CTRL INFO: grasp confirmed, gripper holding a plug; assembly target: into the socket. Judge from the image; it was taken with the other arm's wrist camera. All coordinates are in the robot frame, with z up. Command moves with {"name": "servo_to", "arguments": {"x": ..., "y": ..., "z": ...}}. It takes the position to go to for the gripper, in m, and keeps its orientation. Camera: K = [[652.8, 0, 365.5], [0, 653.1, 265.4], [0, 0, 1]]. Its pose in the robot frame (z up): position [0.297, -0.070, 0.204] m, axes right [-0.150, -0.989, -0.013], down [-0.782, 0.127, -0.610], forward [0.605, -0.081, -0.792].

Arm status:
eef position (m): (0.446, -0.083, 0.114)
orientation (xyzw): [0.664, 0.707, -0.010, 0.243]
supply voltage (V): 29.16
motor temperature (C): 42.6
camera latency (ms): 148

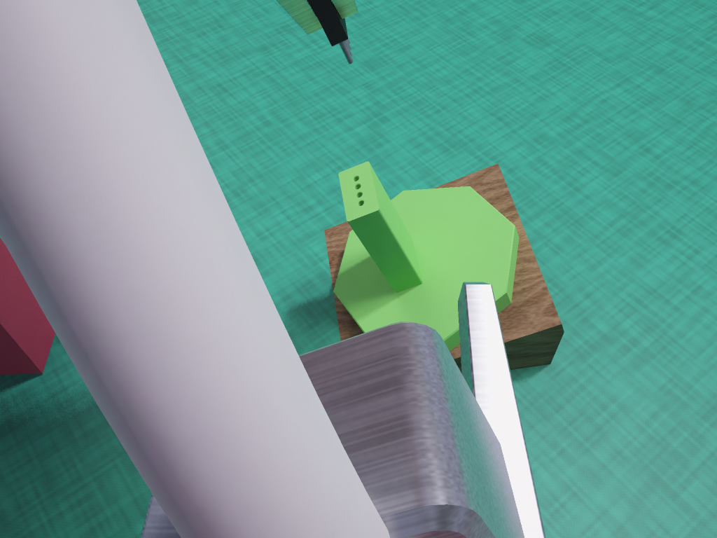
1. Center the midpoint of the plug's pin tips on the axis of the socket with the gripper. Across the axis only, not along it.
{"name": "servo_to", "arguments": {"x": 0.439, "y": -0.069, "z": 0.108}}
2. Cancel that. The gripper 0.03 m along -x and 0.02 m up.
{"name": "servo_to", "arguments": {"x": 0.416, "y": -0.083, "z": 0.134}}
